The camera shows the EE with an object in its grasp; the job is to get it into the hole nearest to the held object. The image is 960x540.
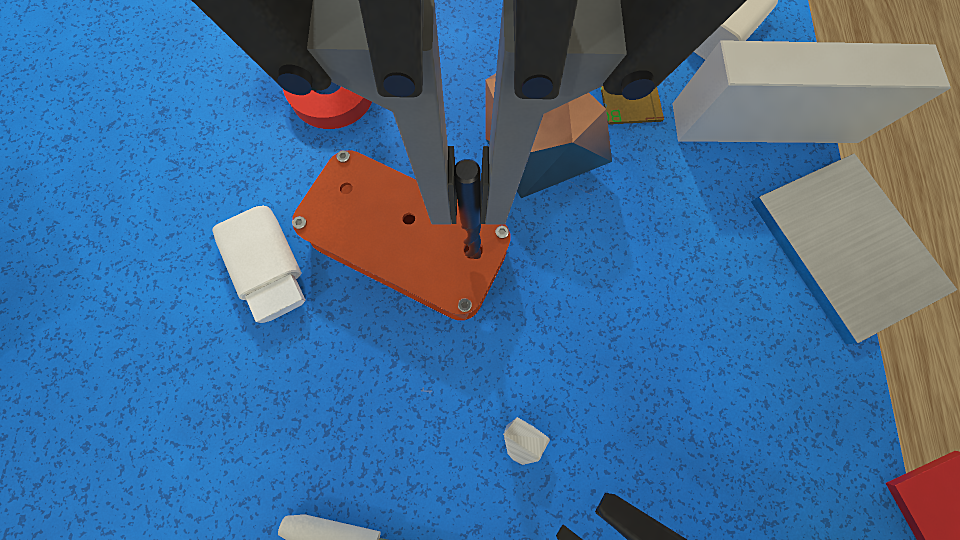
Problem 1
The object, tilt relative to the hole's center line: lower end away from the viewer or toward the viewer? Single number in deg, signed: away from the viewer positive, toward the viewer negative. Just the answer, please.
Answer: 1
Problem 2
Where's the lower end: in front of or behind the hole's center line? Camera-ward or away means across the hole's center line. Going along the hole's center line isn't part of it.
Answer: in front
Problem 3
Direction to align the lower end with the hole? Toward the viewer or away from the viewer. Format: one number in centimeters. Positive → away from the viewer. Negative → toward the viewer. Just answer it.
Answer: 0.39
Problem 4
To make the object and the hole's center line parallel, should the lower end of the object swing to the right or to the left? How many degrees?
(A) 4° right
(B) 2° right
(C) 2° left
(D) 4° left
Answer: C
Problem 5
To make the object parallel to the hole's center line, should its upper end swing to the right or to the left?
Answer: right
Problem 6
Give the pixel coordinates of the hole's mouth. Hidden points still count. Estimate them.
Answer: (473, 249)
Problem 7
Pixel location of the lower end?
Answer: (473, 255)
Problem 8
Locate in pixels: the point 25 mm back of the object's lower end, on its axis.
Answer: (471, 236)
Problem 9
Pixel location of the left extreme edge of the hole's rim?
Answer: (464, 249)
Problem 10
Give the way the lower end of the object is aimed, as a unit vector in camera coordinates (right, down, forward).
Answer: [0.00, 0.24, 0.97]
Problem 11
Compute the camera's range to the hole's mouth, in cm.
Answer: 18.0 cm
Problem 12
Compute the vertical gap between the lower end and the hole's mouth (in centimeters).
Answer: 0.50
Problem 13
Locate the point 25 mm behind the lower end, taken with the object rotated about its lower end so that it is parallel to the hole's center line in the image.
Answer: (473, 235)
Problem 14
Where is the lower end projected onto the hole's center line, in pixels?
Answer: (473, 246)
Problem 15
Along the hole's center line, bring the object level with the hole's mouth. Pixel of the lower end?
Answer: (473, 258)
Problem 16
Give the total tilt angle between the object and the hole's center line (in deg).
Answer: 2
